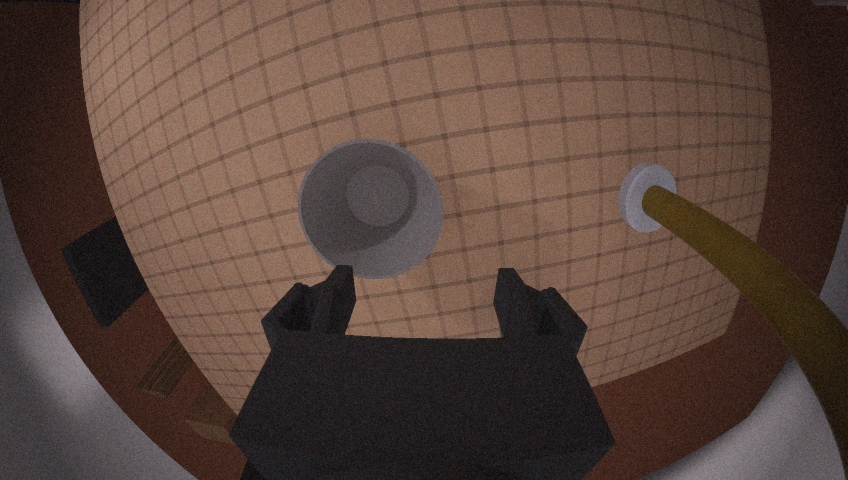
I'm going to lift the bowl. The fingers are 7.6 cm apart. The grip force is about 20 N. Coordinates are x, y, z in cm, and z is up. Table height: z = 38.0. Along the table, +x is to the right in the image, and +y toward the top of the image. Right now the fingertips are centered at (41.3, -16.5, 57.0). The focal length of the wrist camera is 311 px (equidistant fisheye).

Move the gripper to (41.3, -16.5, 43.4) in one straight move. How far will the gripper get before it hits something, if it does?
All the way
